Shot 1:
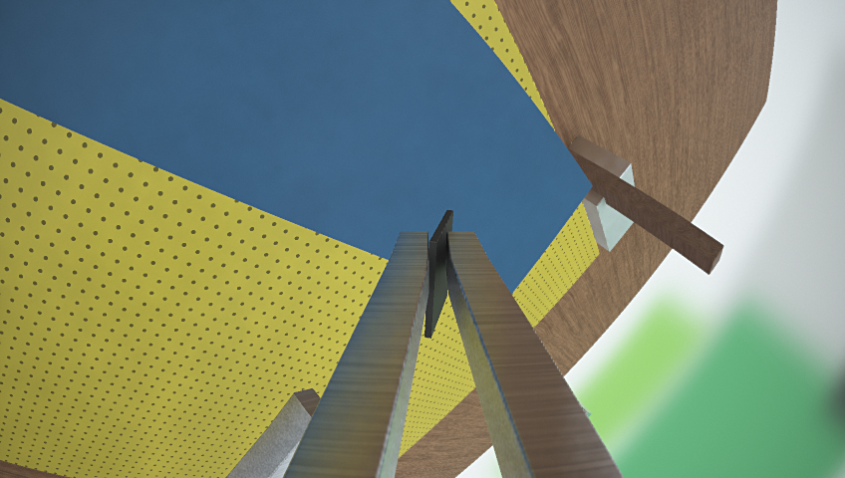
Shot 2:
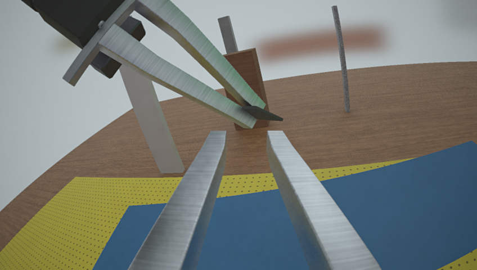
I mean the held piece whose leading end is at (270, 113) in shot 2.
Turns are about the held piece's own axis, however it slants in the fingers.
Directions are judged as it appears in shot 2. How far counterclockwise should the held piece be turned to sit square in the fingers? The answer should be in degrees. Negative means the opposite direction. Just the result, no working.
-14.3
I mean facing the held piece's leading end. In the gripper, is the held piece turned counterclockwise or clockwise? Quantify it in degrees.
Counterclockwise, 14.3°
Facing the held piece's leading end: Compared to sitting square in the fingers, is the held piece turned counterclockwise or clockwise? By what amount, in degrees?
Counterclockwise, 14.3°
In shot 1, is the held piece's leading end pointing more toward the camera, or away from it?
Away
